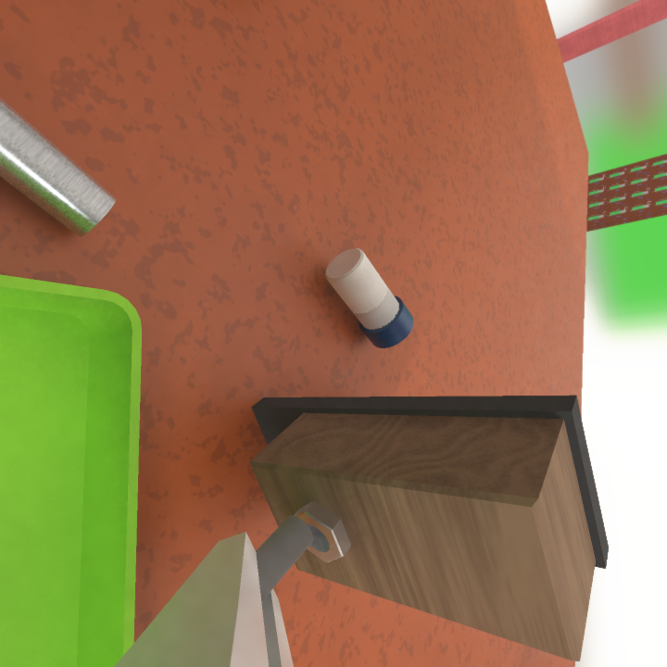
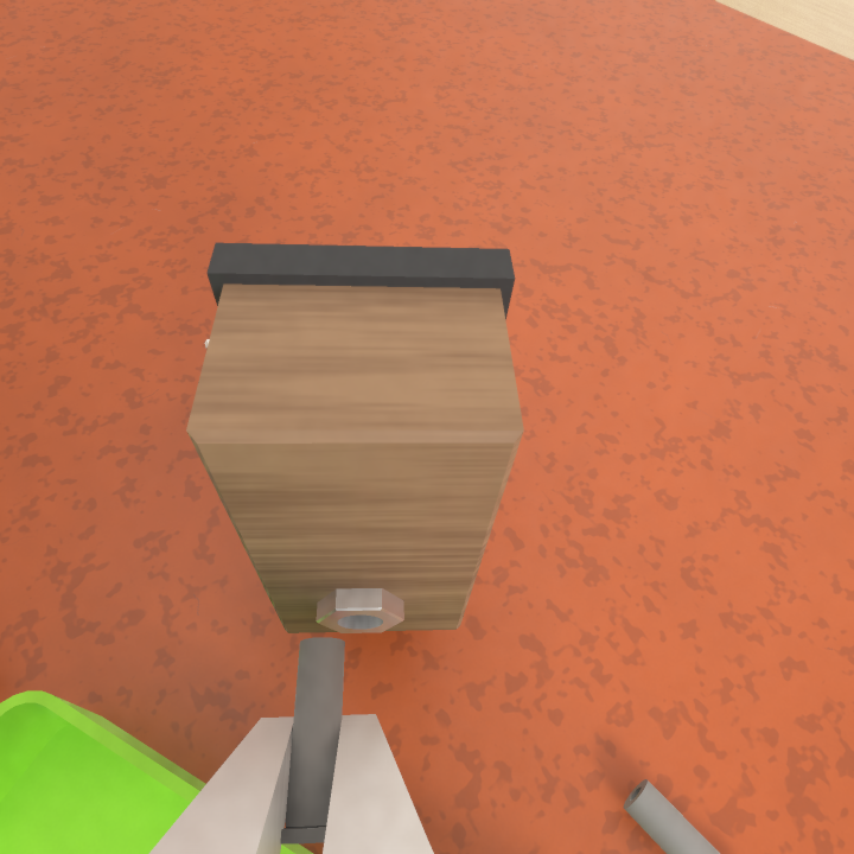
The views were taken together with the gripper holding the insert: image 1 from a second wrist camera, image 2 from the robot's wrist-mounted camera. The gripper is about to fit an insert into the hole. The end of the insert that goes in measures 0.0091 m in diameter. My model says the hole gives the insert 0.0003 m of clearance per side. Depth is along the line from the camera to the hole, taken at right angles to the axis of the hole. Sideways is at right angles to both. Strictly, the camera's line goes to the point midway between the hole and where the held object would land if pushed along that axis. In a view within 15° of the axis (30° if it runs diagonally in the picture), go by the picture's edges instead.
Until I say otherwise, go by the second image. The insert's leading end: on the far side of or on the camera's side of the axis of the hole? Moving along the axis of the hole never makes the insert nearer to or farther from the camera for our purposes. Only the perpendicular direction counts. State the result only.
camera's side

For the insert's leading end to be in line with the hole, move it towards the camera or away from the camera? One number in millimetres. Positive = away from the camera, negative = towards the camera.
1

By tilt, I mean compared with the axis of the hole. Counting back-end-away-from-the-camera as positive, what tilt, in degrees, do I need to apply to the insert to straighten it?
-3 degrees

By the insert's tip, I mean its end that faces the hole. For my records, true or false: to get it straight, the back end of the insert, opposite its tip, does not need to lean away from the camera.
True
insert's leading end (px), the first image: (300, 529)
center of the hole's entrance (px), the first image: (315, 538)
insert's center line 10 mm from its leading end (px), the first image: (274, 557)
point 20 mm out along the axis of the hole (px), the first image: (268, 598)
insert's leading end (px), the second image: (322, 642)
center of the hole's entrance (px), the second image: (360, 622)
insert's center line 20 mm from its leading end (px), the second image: (315, 755)
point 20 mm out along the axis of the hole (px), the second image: (357, 728)
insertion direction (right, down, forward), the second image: [-0.04, -0.81, 0.58]
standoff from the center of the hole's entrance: 4 mm
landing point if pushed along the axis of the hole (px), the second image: (324, 621)
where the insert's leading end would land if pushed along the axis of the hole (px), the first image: (309, 517)
